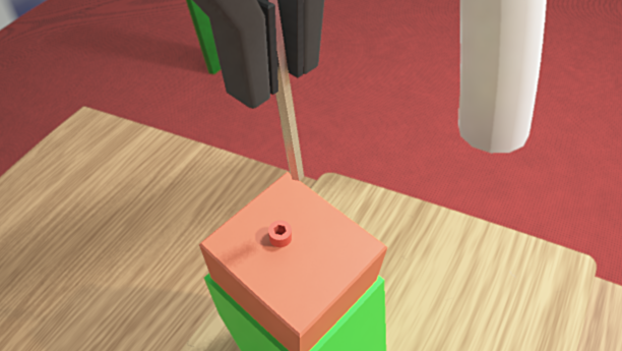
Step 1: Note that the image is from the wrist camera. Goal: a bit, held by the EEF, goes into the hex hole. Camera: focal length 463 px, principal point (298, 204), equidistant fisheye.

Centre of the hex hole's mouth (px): (280, 229)
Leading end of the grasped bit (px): (297, 175)
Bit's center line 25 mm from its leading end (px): (289, 131)
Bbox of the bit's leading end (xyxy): [290, 170, 303, 181]
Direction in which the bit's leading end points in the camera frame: [0.09, 0.49, 0.86]
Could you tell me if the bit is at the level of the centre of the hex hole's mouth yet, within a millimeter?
No
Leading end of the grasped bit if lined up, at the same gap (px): (277, 190)
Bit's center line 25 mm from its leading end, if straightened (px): (296, 126)
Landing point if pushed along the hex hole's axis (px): (297, 216)
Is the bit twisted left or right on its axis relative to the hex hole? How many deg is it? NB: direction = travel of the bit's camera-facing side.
0°
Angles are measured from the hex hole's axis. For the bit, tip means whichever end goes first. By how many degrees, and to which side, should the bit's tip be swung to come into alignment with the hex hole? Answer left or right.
5 degrees, left
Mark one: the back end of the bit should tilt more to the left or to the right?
right
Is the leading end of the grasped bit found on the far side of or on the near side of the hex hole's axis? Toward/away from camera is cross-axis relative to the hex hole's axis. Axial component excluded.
Far side
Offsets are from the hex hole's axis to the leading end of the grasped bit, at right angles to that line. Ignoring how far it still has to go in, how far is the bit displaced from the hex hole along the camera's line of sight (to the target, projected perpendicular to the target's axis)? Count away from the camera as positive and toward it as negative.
+6.0 mm
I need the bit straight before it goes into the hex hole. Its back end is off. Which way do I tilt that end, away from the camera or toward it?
Away from the camera.
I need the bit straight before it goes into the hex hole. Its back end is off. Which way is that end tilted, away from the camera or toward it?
Toward the camera.
